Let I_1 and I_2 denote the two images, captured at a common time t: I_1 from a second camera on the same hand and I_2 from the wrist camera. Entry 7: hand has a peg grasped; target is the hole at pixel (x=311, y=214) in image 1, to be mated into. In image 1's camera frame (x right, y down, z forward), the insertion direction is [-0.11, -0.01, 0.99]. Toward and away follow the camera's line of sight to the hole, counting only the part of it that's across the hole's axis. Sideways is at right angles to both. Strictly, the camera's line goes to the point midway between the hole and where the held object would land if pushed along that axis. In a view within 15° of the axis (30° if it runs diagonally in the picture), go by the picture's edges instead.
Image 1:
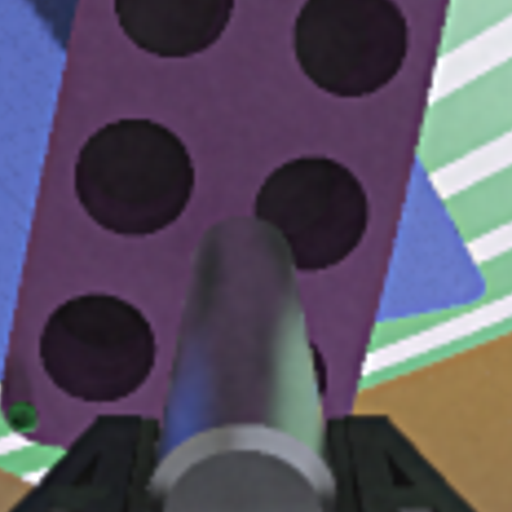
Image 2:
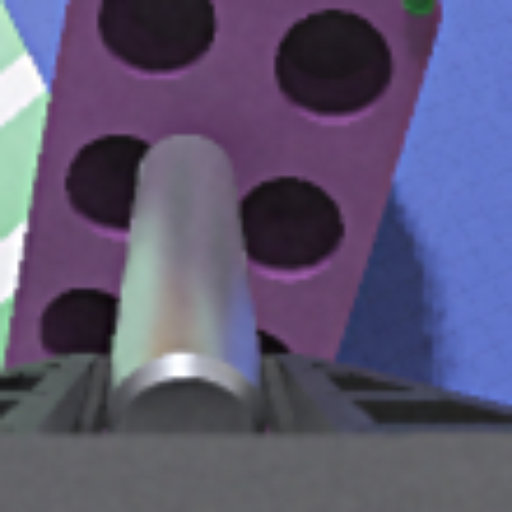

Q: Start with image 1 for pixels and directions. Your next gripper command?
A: Swing the peg's tail end 6.1° to the right, pivoting on its tip. Shift the peg 14.5 mm to the right and 6.5 mm toward the top of the picture. Then guide it straight in.
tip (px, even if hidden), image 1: (242, 262)
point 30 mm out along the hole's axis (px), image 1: (342, 247)
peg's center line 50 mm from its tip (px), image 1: (242, 358)
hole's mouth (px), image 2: (120, 188)
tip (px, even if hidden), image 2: (186, 178)
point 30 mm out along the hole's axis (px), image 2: (93, 245)
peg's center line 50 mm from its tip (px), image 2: (186, 280)
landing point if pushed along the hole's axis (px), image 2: (192, 160)
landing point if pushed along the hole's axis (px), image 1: (236, 248)
